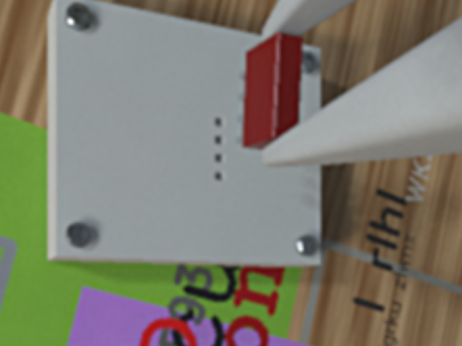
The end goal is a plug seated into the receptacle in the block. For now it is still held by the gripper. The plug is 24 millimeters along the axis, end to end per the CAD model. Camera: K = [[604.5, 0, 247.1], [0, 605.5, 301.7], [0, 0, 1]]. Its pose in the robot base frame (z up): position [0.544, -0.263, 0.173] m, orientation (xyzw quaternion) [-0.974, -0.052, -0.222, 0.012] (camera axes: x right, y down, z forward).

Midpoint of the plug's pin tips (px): (240, 108)
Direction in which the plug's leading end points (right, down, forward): [-0.43, -0.10, 0.90]
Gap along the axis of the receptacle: 24.0 mm
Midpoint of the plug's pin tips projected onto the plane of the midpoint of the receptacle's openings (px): (204, 133)
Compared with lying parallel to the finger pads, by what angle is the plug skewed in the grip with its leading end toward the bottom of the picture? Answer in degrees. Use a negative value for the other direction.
-6
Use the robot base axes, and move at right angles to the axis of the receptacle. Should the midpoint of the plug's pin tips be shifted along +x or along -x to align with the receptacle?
+x
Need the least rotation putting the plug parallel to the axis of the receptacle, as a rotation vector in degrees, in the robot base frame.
[-6, 0, 0]
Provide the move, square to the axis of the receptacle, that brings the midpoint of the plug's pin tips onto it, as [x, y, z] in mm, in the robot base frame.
[5.0, -3.2, 0.0]
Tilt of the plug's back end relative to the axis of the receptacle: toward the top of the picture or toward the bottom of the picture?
Down
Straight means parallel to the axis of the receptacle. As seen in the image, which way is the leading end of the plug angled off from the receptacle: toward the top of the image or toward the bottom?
top
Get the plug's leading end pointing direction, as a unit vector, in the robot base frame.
[-0.01, 0.10, -0.99]
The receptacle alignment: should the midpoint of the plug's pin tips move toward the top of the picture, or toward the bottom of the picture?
Down
